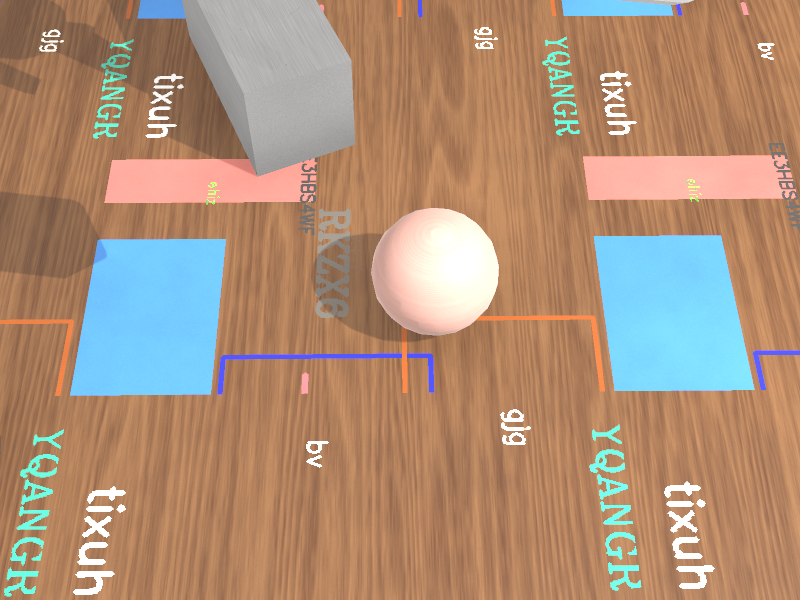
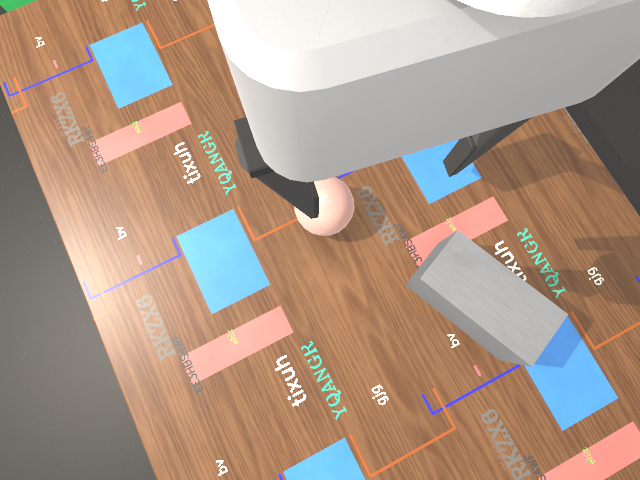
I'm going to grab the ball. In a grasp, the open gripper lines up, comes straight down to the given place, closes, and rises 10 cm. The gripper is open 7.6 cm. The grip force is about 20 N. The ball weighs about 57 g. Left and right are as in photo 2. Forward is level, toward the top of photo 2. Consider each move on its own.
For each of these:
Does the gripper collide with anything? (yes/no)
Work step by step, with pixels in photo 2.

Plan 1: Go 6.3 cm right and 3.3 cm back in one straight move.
Path of the gripper's tip: (381, 188) to (500, 246)
Height above the table: 18.6 cm to 18.6 cm
Nothing is in the way.
Answer: no

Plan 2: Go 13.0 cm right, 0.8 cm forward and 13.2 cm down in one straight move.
Path of the gripper's tip: (381, 188) to (507, 228)
Height above the table: 18.6 cm to 5.4 cm
After 17.8 cm, a finger hits the steel block at (464, 245).
Answer: yes

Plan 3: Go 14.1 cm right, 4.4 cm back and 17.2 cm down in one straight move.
Path of the gripper's tip: (381, 188) to (504, 291)
Height above the table: 18.6 cm to 1.4 cm
After 16.6 cm, a finger hits the steel block at (442, 292).
Answer: yes

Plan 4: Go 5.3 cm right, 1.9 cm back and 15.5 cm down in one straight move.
Path of the gripper's tip: (381, 188) to (414, 263)
Height above the table: 18.6 cm to 3.1 cm
After 13.5 cm, a finger hits the steel block at (454, 245).
Answer: yes
